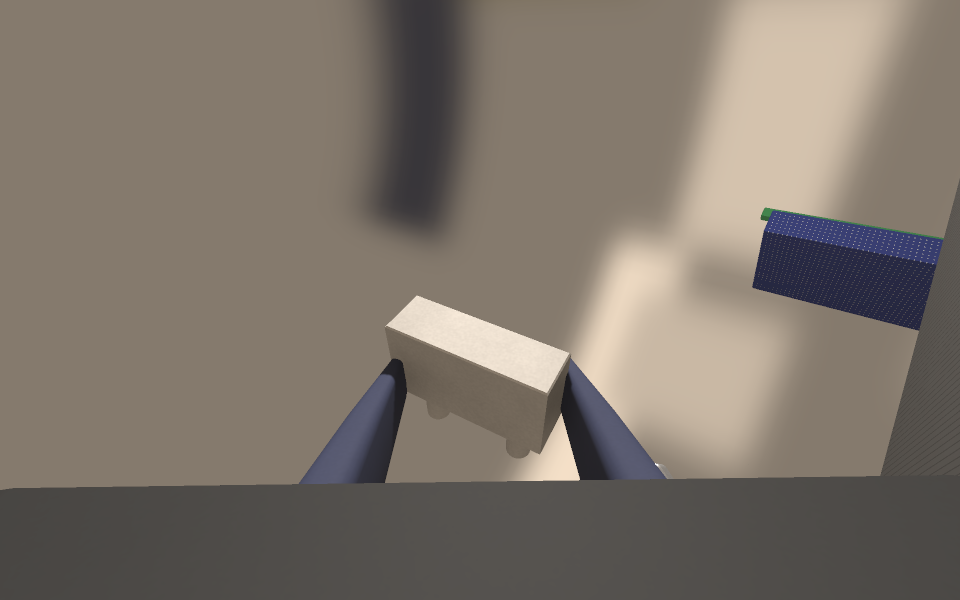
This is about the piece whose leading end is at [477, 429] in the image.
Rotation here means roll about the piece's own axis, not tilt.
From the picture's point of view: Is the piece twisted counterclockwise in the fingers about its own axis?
No
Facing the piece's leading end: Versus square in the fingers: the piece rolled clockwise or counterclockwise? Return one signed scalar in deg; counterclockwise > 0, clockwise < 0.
30
